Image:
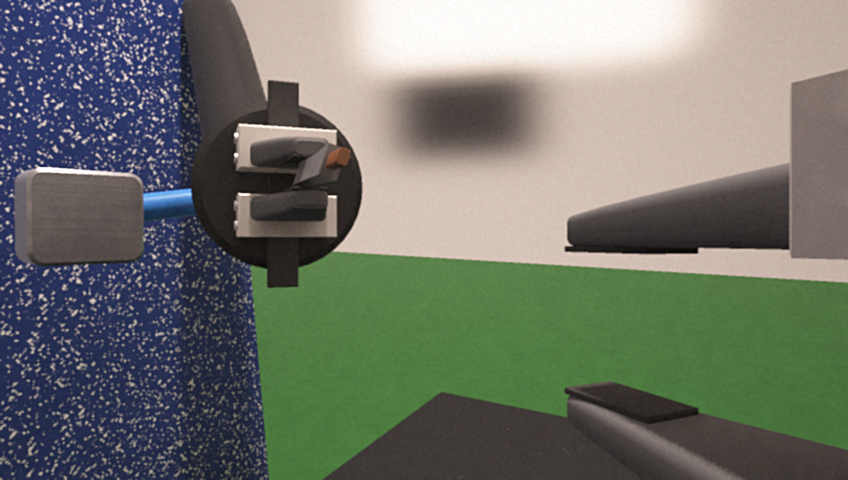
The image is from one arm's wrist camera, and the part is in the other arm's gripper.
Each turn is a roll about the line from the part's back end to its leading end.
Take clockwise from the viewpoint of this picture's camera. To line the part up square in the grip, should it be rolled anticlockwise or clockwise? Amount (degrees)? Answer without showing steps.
anticlockwise, 17.6°
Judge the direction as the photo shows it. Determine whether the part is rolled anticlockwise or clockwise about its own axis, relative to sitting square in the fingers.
clockwise
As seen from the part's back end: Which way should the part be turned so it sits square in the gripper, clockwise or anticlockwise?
clockwise
